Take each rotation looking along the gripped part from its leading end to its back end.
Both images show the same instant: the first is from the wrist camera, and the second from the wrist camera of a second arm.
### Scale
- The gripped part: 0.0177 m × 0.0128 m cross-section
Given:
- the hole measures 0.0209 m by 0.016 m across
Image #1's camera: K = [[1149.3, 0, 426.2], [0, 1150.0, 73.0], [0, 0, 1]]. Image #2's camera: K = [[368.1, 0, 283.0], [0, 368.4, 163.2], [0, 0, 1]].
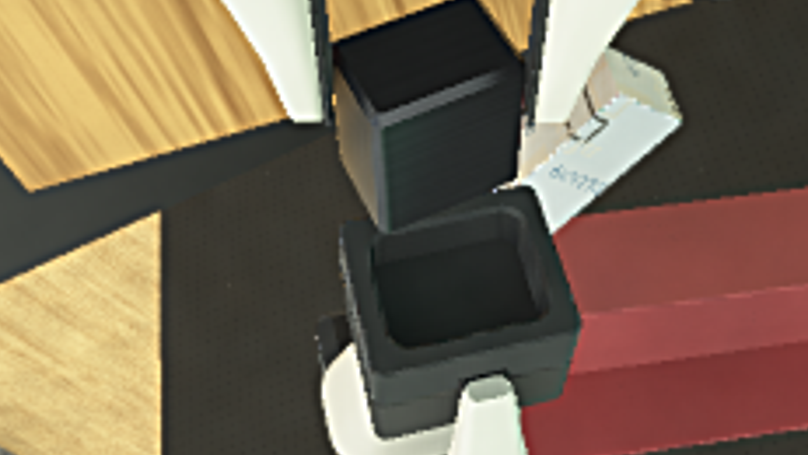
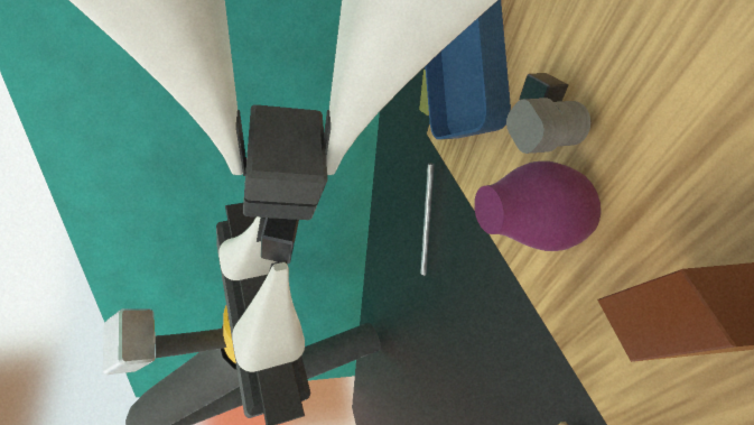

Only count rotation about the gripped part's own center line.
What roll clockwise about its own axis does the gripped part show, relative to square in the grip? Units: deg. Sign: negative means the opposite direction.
26
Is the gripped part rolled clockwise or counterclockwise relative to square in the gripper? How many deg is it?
Clockwise, 26°
